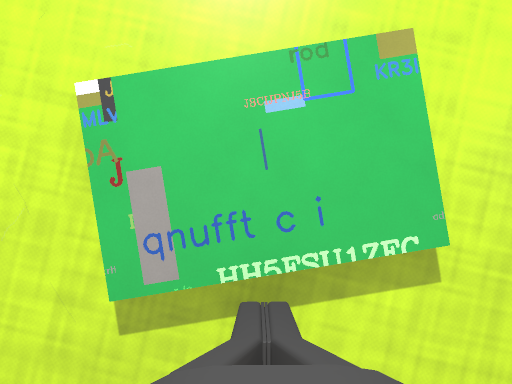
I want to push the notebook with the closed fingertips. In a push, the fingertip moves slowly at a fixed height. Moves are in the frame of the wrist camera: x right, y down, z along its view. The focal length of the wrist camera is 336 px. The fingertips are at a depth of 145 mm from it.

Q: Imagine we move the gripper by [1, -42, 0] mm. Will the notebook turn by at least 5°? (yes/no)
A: no

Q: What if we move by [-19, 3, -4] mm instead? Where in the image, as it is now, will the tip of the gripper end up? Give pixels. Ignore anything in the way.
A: [219, 331]

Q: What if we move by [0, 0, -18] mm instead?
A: [265, 337]

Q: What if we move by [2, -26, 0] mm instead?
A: [269, 260]

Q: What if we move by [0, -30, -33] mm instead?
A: [266, 268]

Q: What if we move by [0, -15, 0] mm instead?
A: [265, 284]
